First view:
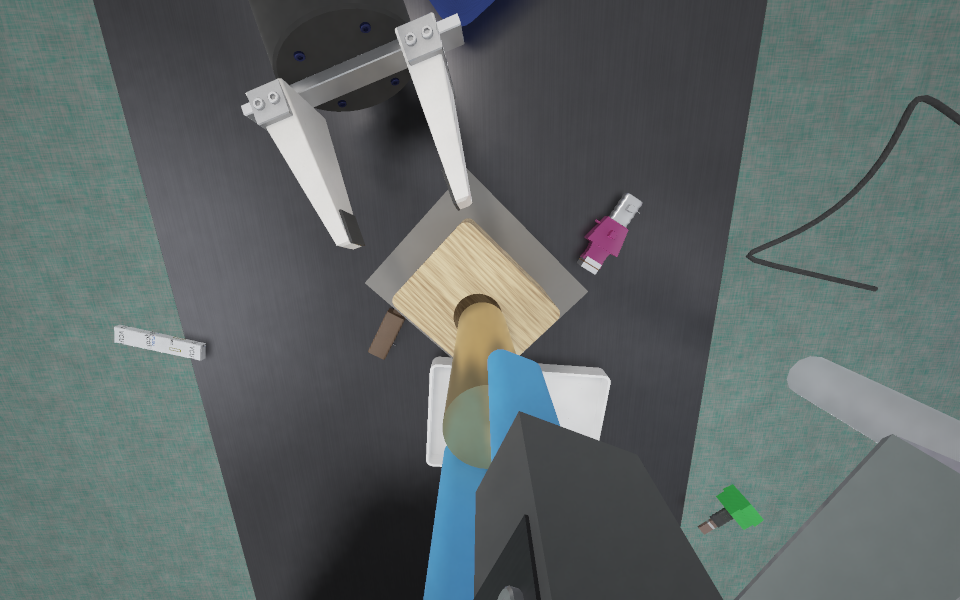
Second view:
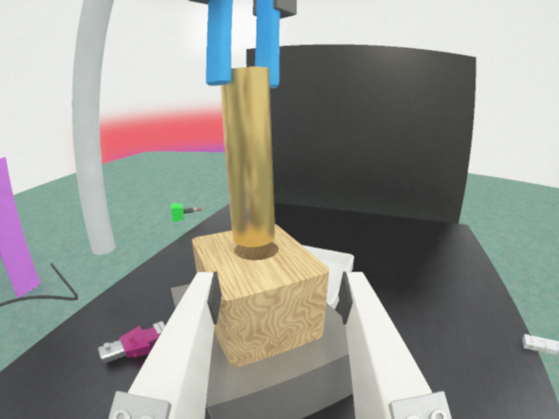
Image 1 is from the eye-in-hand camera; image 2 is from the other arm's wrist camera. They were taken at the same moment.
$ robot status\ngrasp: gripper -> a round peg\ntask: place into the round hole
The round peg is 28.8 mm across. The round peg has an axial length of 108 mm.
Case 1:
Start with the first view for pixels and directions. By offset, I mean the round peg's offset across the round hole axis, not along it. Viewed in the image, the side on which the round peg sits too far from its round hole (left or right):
Right

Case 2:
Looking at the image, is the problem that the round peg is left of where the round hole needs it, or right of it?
It's right of it.

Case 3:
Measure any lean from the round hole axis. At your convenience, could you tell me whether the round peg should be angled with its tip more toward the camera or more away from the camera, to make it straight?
Toward

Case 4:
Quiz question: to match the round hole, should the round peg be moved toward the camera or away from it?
Toward it
